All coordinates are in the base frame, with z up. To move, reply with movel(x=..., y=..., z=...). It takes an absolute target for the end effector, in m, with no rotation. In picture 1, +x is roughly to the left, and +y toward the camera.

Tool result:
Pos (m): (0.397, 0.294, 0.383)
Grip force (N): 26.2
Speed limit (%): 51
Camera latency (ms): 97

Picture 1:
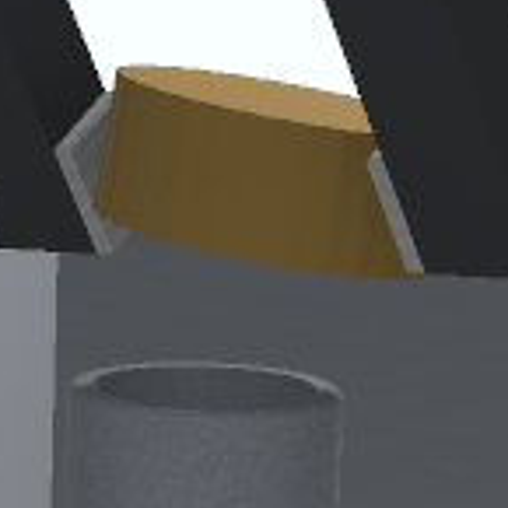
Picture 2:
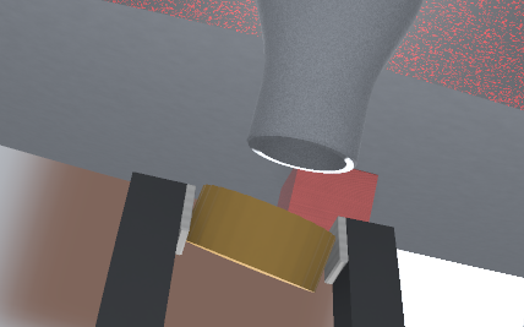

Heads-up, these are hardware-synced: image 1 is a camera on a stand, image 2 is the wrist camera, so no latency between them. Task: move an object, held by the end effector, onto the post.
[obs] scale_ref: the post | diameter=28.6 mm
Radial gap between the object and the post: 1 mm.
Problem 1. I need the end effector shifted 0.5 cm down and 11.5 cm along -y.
movel(x=0.397, y=0.179, z=0.378)
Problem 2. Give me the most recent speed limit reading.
51%
